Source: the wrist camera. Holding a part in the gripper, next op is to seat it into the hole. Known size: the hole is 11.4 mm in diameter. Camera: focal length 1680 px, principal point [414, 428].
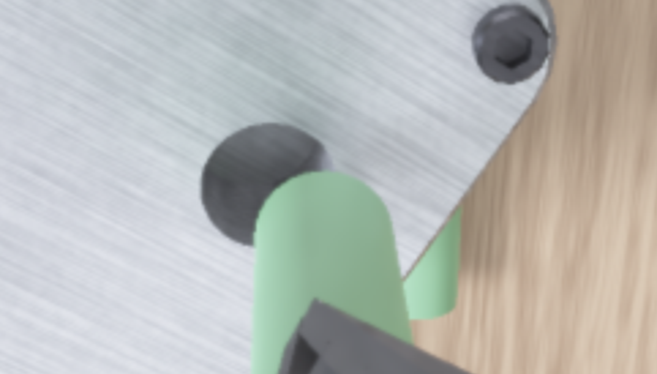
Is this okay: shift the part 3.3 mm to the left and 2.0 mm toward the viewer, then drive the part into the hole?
Not yet. Tilt the part's back end 4.4 degrees to the right and 8.0 degrees away from the viewer, pivoting on its tip. Then make that move, and guide it straight in.
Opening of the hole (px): [268, 187]
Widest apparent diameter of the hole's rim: 137 px
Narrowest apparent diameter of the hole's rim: 124 px
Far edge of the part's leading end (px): [340, 300]
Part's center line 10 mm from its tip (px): [328, 284]
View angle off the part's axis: 20.4 degrees
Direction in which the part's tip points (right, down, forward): [-0.07, -0.45, 0.89]
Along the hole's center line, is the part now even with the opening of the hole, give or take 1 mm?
No
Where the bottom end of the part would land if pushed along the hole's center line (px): [313, 198]
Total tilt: 9.1 degrees
